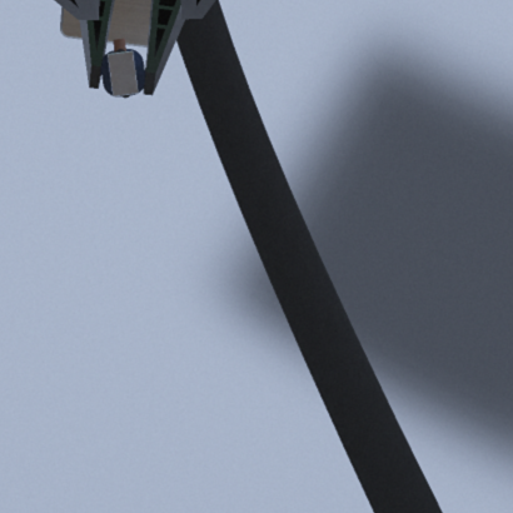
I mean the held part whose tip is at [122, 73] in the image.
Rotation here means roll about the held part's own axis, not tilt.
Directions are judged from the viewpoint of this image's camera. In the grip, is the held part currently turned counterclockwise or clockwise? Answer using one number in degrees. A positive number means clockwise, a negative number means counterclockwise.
-15

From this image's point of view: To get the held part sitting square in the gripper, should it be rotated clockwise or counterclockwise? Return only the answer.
clockwise

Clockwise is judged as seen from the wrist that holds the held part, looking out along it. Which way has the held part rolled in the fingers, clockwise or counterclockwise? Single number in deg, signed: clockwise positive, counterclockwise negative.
15
